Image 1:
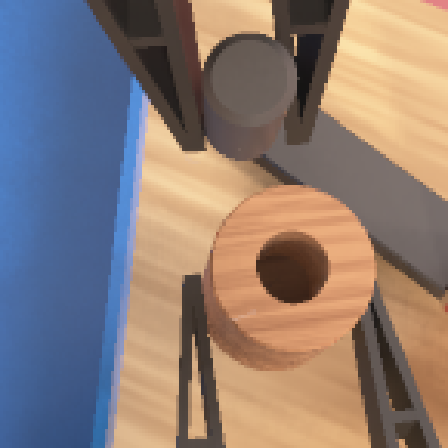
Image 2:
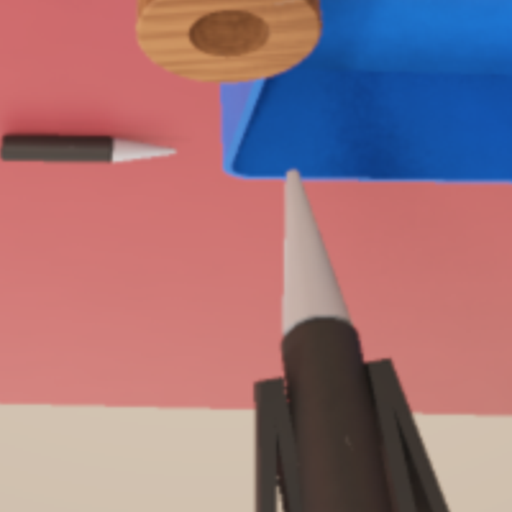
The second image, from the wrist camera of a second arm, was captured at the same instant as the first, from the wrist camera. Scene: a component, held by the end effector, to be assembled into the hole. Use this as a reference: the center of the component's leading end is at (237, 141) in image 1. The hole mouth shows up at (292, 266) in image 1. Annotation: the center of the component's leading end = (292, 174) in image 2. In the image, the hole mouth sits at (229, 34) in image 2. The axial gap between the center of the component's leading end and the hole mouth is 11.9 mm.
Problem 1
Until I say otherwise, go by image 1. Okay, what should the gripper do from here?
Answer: Tilt the component's back end 3° to the right and 8° toward the top of the picture, pivoting on its leading end. Move the component 9.0 mm to the right and 16.1 mm toward the bottom of the picture. Then slide it straight in.
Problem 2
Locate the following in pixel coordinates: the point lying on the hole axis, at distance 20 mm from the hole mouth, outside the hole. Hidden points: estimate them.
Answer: (309, 243)
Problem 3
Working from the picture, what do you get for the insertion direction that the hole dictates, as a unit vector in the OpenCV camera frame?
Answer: [-0.06, 0.31, 0.95]
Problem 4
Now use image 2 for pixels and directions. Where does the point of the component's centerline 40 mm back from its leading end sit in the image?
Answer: (342, 478)
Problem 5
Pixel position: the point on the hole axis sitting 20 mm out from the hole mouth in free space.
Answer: (235, 171)
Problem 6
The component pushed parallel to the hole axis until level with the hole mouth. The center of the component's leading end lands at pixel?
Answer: (286, 98)
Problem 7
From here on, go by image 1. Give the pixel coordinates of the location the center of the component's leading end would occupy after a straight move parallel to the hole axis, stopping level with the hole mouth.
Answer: (232, 160)
